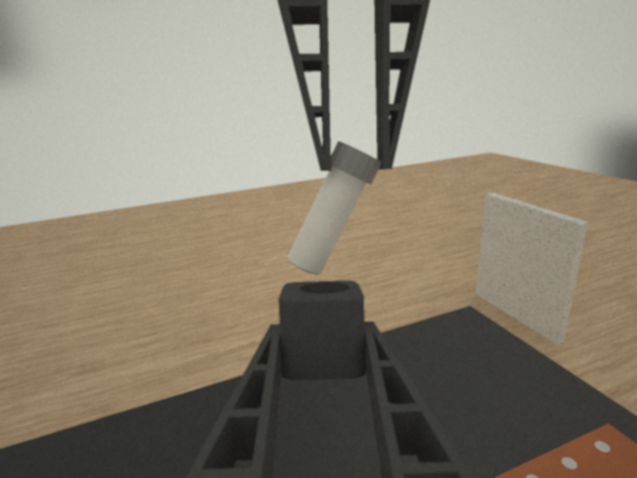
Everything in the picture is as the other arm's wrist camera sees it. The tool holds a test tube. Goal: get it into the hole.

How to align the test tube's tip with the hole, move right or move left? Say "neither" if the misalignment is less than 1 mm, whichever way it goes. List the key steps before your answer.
Tip at (304, 266), hole at (324, 287)
Gap along the axis ≈ 5.0 mm
Pushed straight in, it lands at (304, 276)
Its miss has a component of 19.5 px left
Scale that way ≈ 2.16 px/mm
Offset = 19.5 / 2.16 = 9.0 mm
So: right
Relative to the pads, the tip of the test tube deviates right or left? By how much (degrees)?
left, 27°
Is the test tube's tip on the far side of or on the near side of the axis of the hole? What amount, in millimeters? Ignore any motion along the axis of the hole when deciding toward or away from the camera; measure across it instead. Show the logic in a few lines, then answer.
Tip at (304, 266), hole at (324, 287)
Gap along the axis ≈ 5.0 mm
Pushed straight in, it lands at (304, 276)
Its miss has a component of 11.9 px to the far side
Scale that way ≈ 0.46 px/mm
Offset = 11.9 / 0.46 = 25.9 mm
So: far side, 25.9 mm
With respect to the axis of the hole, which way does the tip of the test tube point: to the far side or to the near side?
far side
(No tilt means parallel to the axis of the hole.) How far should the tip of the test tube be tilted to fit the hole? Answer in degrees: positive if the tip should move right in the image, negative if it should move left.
+27°
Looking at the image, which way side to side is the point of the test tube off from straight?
Left
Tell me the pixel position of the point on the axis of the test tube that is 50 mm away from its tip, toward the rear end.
(349, 173)
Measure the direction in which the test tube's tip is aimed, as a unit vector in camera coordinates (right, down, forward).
[-0.43, 0.88, 0.18]
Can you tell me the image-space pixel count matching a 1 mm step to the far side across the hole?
0.5
